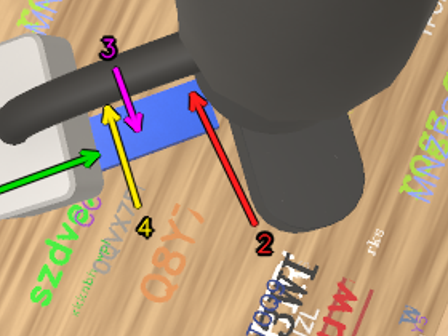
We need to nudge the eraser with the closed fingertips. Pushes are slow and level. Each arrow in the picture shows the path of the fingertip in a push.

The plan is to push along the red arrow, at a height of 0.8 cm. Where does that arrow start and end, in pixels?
From (254, 223) to (192, 94)

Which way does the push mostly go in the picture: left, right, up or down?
up

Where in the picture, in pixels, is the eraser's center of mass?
(148, 125)

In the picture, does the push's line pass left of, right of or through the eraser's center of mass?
Right of it

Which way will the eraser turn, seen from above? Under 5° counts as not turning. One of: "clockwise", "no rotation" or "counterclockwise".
counterclockwise
